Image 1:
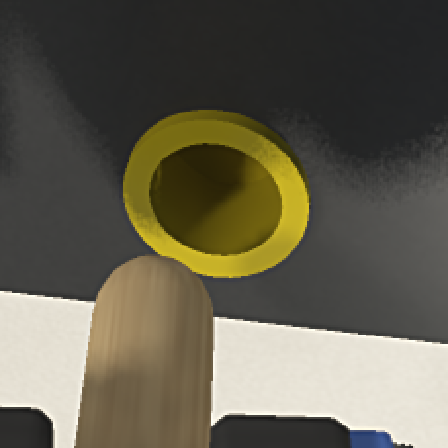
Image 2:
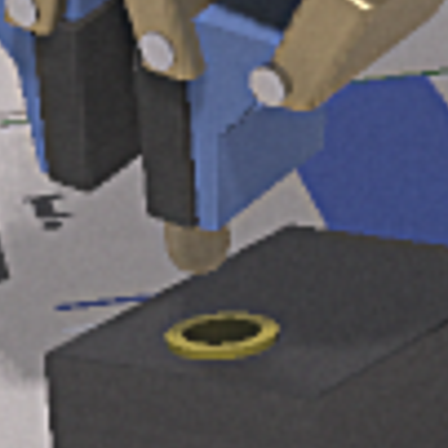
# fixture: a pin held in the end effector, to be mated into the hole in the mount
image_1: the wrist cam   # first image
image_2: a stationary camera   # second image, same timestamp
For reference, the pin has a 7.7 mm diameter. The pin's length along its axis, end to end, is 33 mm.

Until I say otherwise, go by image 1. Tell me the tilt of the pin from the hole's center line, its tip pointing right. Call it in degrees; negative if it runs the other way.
-8
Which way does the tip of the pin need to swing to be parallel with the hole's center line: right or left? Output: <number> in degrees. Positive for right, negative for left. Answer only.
8
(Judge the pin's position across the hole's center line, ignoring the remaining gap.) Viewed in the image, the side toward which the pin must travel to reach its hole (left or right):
Right
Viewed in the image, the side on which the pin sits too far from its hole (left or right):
Left
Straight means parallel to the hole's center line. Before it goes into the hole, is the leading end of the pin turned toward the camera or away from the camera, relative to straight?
toward
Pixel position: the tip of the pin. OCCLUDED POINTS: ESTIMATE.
(157, 270)
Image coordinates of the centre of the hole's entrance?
(214, 200)
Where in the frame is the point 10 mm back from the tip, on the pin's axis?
(145, 417)
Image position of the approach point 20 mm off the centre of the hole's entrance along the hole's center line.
(163, 440)
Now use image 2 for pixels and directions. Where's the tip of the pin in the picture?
(199, 269)
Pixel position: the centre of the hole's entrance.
(221, 331)
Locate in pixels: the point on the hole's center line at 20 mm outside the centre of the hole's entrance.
(211, 170)
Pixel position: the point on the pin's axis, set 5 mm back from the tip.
(197, 232)
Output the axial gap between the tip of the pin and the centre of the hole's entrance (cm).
0.7 cm
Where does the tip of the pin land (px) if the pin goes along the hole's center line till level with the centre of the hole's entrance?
(203, 328)
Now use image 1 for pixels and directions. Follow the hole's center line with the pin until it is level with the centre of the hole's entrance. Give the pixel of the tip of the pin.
(176, 195)
